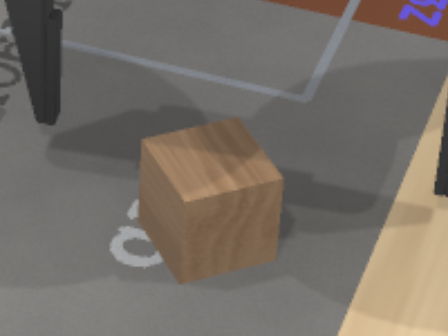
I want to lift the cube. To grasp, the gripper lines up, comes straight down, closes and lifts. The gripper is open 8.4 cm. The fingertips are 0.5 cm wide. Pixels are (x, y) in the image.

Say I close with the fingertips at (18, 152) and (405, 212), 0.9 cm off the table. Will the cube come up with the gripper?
No.
